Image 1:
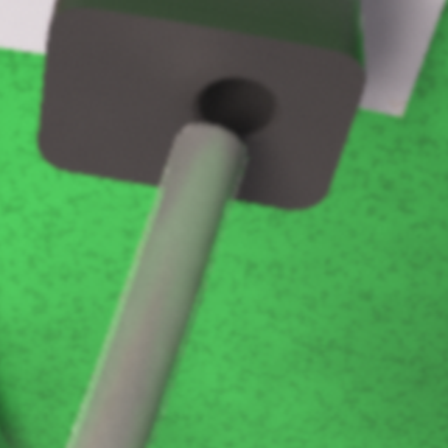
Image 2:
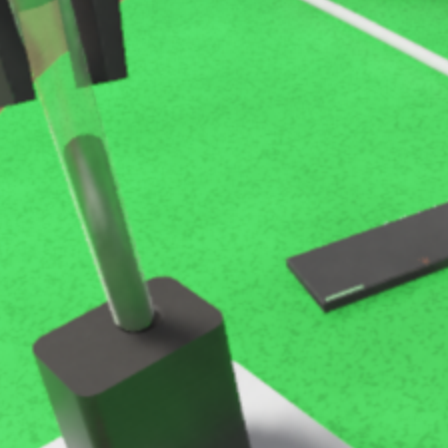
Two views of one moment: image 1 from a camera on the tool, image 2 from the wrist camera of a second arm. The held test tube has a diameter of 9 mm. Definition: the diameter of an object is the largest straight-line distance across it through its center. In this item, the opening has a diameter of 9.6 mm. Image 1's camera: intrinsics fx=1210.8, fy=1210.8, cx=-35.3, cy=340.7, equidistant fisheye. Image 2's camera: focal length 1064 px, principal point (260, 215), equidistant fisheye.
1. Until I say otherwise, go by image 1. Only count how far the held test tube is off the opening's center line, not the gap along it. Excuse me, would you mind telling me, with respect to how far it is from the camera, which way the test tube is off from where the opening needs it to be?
Too far from the camera

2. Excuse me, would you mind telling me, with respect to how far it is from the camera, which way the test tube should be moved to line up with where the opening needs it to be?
Nearer the camera

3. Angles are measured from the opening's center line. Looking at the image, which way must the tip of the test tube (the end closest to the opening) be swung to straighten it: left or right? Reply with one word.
left

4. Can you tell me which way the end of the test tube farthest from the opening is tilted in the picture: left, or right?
Left

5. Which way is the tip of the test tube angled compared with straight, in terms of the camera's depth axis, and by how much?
Toward the camera, 19°

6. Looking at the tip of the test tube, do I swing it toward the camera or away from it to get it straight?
Away

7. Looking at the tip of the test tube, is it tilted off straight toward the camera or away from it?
Toward

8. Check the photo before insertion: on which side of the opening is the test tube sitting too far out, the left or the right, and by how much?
The left, 2.5 mm

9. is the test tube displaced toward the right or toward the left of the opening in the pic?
toward the left

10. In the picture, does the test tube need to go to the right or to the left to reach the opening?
It needs to go to the right.
